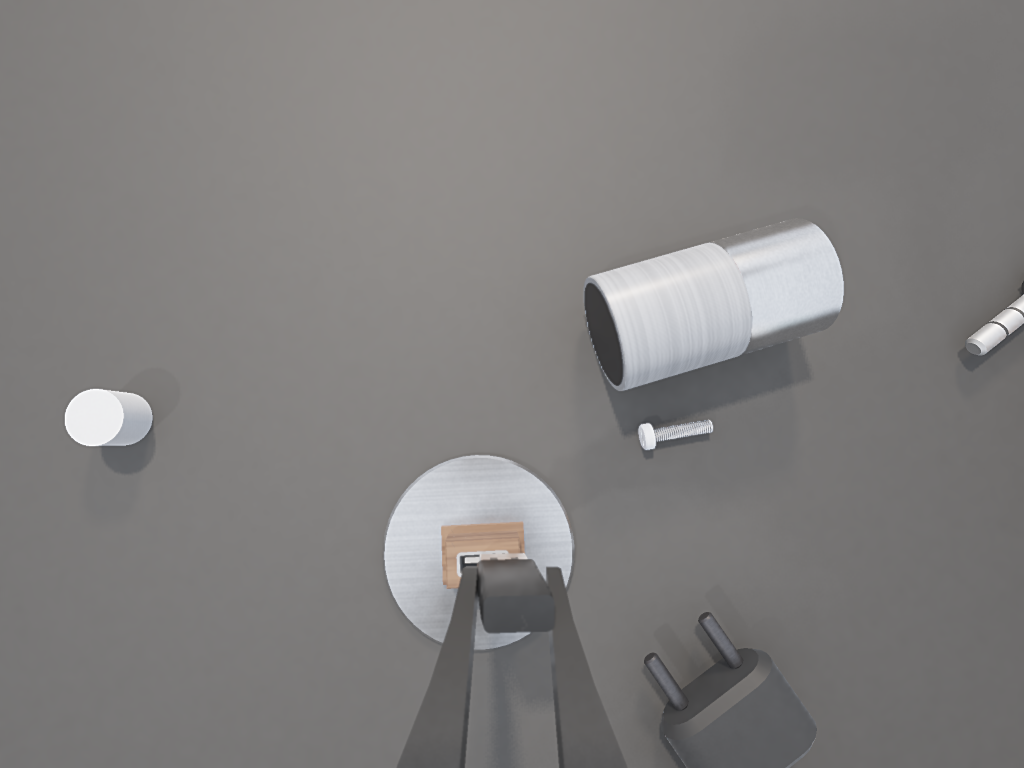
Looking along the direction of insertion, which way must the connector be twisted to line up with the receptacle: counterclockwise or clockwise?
counterclockwise

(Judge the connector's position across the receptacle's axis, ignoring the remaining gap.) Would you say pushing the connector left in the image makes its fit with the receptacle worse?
No

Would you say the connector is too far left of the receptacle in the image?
No

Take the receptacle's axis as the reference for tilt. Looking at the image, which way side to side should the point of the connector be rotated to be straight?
Right

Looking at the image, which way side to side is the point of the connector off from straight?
Left
